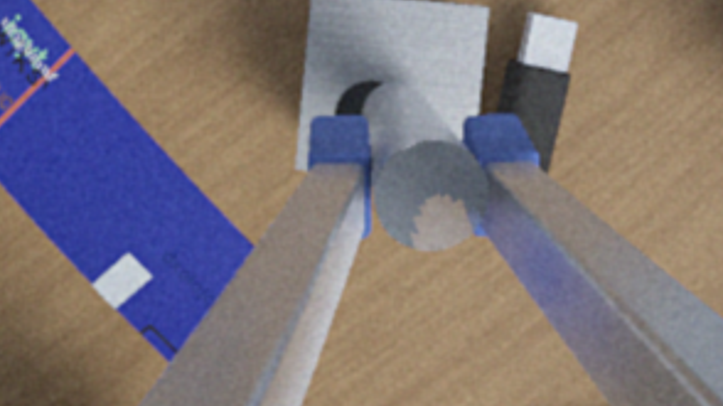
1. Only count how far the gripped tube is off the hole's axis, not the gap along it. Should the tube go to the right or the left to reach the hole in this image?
The left

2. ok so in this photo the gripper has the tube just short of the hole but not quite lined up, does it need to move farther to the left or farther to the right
farther to the left
